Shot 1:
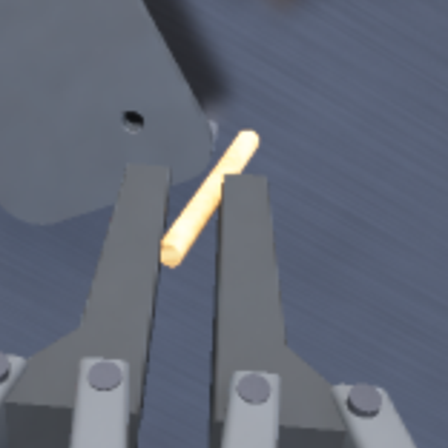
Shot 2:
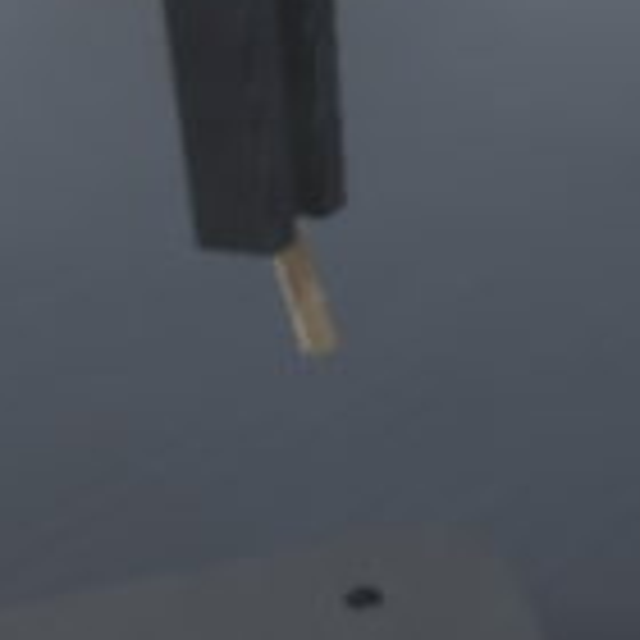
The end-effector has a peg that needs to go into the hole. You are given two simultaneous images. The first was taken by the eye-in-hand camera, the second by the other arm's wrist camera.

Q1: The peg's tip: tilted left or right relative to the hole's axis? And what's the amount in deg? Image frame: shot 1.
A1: right, 11.5°
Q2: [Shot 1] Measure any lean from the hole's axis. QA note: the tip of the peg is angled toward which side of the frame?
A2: Right
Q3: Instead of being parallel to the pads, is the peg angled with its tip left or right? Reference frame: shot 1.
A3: right
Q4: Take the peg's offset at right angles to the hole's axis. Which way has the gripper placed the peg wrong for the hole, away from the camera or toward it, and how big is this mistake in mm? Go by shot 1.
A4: Toward the camera, 22 mm.
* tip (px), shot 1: [248, 140]
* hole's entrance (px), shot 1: [132, 121]
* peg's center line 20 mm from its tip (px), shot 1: [216, 186]
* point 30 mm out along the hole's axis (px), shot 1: [98, 187]
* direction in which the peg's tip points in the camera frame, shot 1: [0.36, -0.46, 0.82]
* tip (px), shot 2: [319, 343]
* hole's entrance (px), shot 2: [365, 597]
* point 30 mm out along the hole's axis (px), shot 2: [332, 416]
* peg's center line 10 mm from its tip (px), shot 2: [302, 289]
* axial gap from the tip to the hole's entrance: 24 mm
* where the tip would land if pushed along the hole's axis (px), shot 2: [343, 478]
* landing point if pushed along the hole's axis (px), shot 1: [260, 90]
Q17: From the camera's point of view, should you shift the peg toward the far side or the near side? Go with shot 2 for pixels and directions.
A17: The near side
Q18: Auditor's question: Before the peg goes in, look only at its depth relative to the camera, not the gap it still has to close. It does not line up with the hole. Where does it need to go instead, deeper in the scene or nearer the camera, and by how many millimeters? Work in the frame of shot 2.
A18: Nearer the camera, 35 mm
